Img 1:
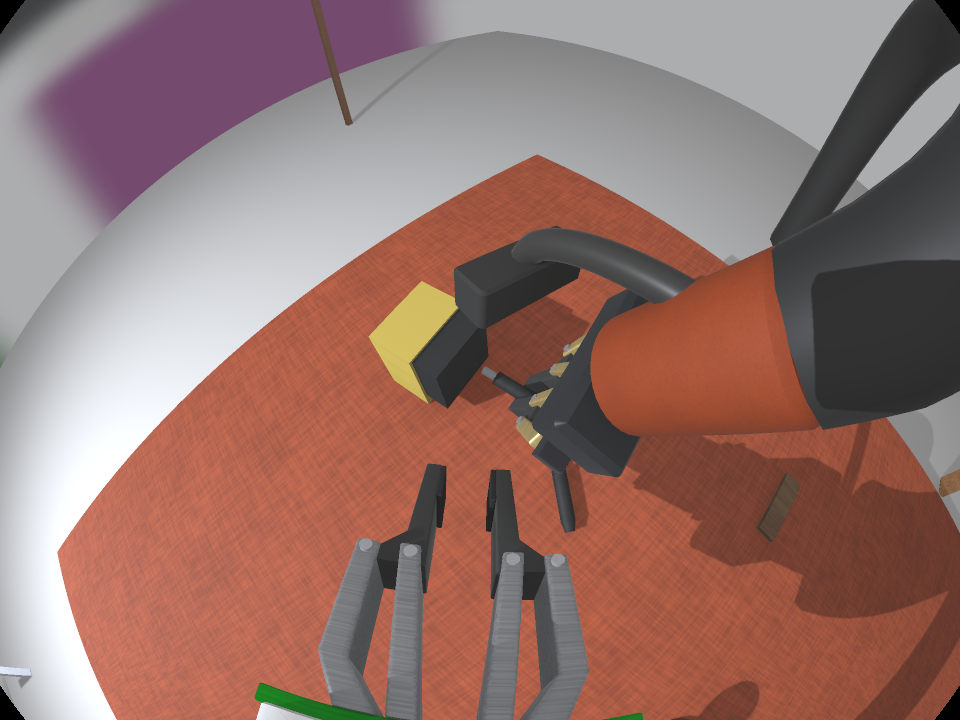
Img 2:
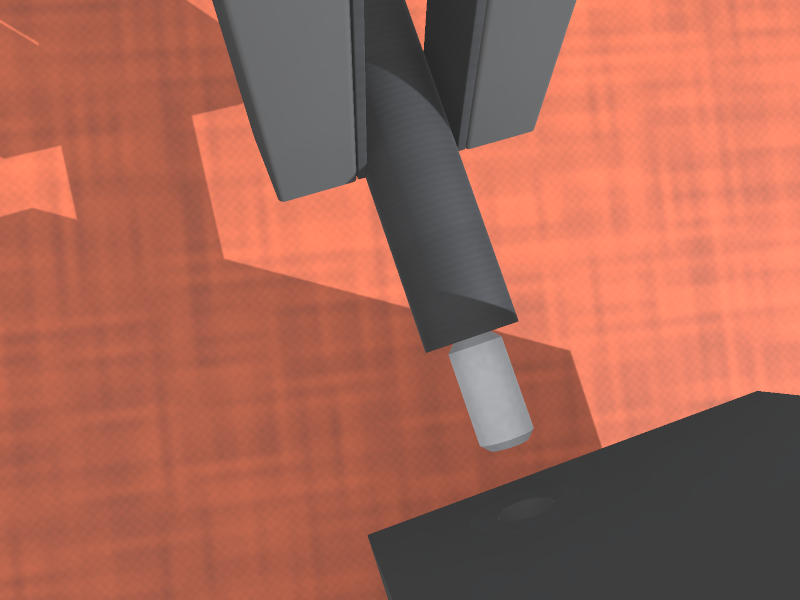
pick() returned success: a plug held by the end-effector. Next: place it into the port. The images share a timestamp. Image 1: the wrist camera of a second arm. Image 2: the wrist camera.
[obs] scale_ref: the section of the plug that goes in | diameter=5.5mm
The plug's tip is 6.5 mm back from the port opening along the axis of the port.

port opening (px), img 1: x=475, y=364
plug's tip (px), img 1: x=482, y=369
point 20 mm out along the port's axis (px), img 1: x=499, y=379
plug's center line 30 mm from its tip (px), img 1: x=520, y=392
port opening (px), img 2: x=525, y=509
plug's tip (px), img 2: x=509, y=444
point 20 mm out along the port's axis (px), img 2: x=461, y=313
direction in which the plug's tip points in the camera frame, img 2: [0.32, 0.94, -0.08]
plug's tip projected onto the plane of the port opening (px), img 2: x=530, y=509
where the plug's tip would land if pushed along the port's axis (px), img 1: x=474, y=364
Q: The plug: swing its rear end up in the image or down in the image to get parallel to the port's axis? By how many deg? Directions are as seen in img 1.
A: up, 1 degree
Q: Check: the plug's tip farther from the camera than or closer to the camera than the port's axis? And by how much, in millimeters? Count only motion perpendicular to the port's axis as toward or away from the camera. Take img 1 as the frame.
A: closer, 0.6 mm
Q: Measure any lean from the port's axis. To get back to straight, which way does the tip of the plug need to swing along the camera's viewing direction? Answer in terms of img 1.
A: Away from the camera
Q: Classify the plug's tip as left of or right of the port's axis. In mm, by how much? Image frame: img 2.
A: right, 0.5 mm
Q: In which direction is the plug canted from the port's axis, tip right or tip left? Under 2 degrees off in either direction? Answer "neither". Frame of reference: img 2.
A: neither
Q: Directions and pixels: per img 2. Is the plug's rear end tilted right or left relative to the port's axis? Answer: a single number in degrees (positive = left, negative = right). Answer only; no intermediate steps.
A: 1
